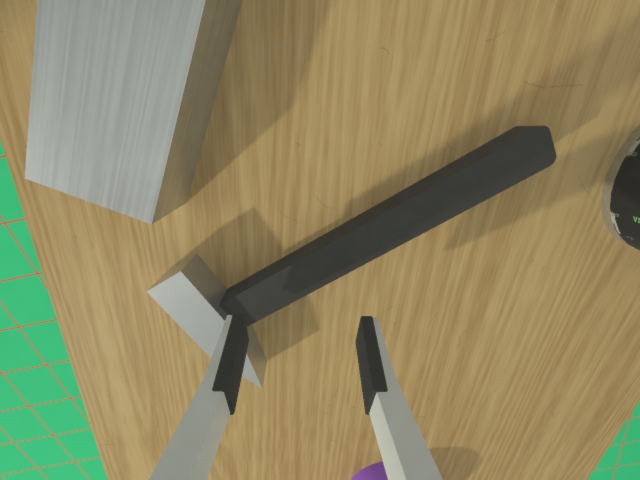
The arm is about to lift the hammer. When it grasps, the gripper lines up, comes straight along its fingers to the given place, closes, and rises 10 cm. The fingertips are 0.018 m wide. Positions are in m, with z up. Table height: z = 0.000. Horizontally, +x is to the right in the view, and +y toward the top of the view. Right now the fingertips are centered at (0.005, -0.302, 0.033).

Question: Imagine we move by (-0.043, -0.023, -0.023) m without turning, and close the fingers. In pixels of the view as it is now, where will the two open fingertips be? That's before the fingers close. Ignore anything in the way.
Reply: (181, 335) and (274, 336)

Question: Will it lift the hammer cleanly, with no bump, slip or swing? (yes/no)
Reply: yes

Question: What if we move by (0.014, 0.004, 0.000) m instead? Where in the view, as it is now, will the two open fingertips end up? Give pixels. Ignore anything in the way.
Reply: (277, 320) and (387, 321)

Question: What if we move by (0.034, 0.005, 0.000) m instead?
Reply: (321, 317) and (430, 319)
